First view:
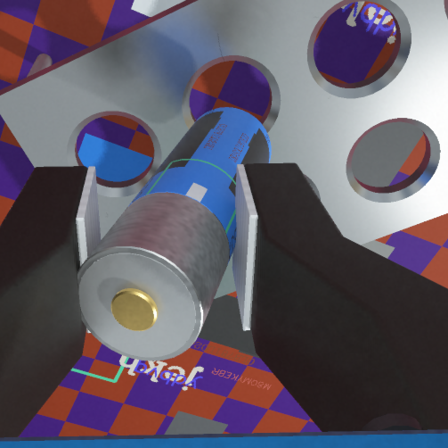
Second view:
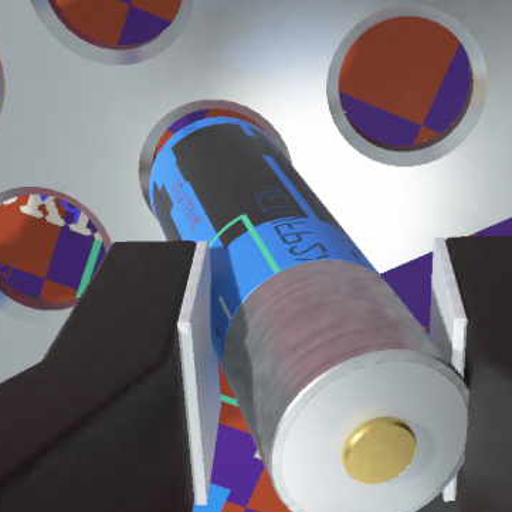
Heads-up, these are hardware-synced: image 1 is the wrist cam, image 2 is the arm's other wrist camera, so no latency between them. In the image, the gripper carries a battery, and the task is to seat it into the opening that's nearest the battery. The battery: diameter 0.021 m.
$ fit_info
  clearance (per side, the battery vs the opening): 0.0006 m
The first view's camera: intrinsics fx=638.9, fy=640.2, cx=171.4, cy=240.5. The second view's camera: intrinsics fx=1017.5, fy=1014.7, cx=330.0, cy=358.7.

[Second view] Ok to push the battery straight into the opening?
No. Tilt the battery's rear end 17° left, pivoting on its tip. Shift the battery 1 mm left and 5 mm away from the camera. Then guide it straight in.
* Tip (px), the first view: (228, 148)
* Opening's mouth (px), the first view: (231, 104)
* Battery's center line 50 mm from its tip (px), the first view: (172, 245)
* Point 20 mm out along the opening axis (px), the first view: (238, 135)
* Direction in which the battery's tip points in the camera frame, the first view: [0.28, -0.47, 0.84]
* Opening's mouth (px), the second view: (216, 176)
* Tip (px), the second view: (218, 183)
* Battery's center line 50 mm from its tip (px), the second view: (315, 344)
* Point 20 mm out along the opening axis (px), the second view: (205, 217)
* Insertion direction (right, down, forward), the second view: [-0.01, -0.47, 0.88]
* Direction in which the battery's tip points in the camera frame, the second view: [-0.31, -0.50, 0.81]
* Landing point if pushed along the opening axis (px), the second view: (227, 150)
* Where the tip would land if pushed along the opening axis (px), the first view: (222, 120)

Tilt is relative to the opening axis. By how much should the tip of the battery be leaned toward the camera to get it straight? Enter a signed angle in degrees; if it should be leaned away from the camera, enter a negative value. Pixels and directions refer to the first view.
8°

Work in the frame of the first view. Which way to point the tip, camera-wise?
Toward the camera.
